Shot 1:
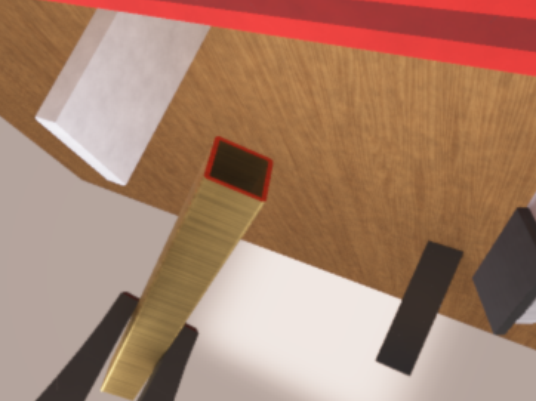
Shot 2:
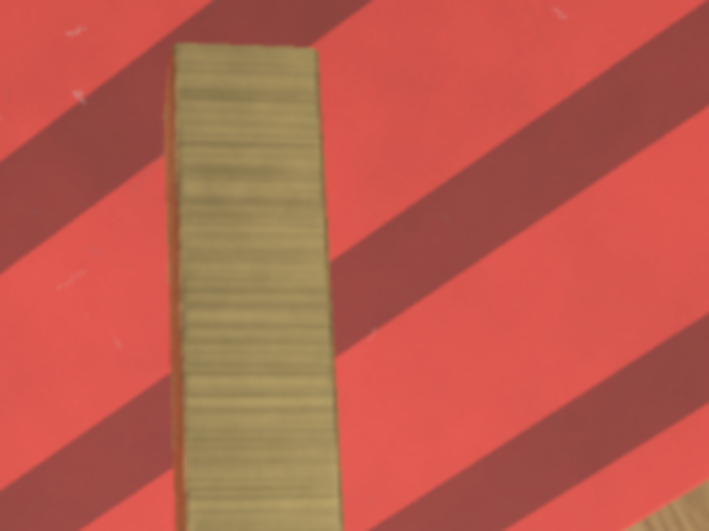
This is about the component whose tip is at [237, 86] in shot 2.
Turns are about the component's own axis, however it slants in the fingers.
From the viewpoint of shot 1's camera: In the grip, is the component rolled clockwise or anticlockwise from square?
anticlockwise
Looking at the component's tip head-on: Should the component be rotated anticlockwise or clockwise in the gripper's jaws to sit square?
clockwise
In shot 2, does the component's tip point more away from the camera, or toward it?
away
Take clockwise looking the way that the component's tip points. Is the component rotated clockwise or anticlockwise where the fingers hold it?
clockwise
